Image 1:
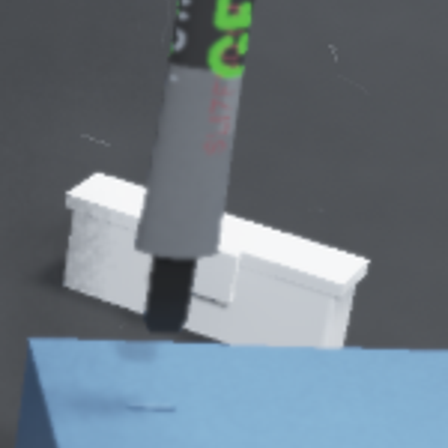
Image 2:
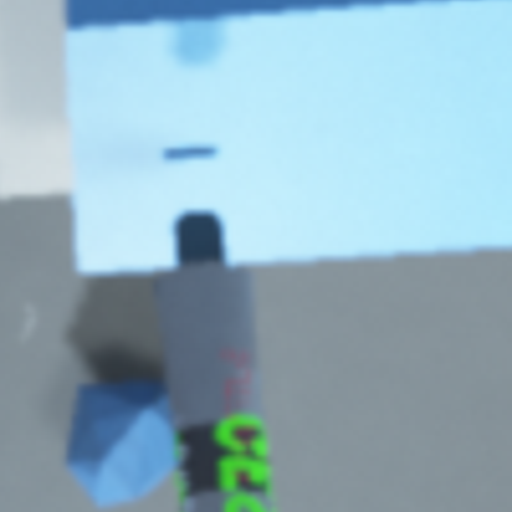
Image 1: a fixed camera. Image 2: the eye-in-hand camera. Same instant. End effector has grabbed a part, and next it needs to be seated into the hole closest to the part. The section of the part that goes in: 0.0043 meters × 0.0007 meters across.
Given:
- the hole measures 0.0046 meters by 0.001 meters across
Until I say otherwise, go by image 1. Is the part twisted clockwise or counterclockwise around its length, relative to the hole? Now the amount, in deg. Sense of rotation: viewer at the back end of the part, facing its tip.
Hard to tell from this view: somewhere between 14° clockwise and 15° counterclockwise. I'd look again from closer, or from another side.
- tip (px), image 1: (163, 332)
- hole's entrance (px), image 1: (151, 407)
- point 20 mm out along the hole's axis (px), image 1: (181, 221)
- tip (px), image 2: (196, 212)
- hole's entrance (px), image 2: (190, 153)
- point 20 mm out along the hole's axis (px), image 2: (205, 302)
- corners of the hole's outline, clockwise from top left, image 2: (164, 150), (217, 146), (216, 155), (164, 159)
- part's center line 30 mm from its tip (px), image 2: (221, 462)
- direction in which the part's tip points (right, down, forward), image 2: [0.04, -0.75, 0.66]
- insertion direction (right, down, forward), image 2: [0.04, -0.75, 0.66]
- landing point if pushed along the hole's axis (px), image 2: (190, 153)
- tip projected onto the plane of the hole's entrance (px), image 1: (151, 407)
